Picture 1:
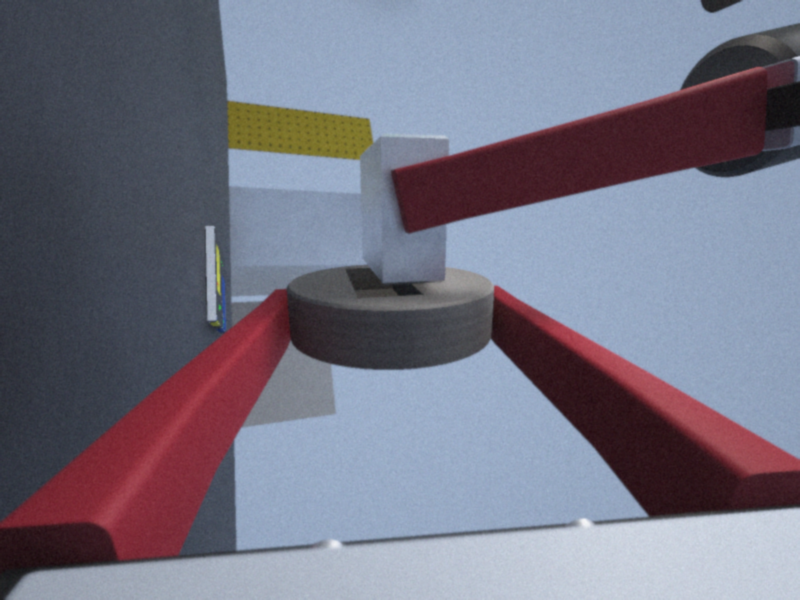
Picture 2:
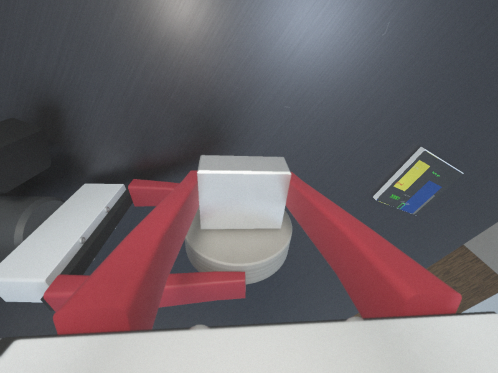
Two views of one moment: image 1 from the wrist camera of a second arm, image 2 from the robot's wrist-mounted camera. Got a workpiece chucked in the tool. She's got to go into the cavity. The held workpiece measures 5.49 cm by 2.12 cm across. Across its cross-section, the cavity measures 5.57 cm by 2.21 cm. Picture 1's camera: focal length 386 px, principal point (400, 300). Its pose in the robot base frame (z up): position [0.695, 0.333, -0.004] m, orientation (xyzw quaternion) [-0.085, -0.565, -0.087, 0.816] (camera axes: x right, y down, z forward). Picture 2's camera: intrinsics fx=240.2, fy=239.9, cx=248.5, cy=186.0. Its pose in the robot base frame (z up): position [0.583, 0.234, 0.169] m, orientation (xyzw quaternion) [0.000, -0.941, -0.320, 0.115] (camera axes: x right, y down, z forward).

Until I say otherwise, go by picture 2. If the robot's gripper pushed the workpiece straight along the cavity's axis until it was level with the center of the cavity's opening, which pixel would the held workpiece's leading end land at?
(240, 222)
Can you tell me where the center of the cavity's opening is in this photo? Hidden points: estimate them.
(240, 215)
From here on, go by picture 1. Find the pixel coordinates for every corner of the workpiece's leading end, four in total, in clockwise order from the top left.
(364, 260), (406, 259), (441, 282), (385, 285)
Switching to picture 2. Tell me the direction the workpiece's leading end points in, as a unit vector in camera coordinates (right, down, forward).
[-0.07, 0.82, 0.56]
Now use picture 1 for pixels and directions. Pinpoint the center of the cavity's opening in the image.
(378, 279)
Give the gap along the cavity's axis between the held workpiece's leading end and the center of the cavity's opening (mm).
3.6 mm
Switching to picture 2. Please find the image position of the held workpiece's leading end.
(240, 219)
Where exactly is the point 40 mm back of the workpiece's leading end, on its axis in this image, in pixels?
(243, 171)
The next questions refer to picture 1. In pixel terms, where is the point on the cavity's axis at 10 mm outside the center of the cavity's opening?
(377, 254)
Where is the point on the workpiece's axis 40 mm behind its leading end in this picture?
(397, 163)
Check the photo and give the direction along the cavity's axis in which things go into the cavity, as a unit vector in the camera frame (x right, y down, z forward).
[0.00, 0.97, 0.25]
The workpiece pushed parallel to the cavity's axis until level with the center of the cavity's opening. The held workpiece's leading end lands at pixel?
(397, 278)
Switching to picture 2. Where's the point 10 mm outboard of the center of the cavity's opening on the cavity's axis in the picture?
(240, 205)
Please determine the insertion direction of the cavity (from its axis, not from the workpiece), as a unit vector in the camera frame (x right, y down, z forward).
[-0.06, 0.83, 0.56]
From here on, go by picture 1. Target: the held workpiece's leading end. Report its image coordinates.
(397, 270)
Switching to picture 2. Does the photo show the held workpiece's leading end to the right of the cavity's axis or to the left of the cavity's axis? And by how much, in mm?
Right, 0.6 mm
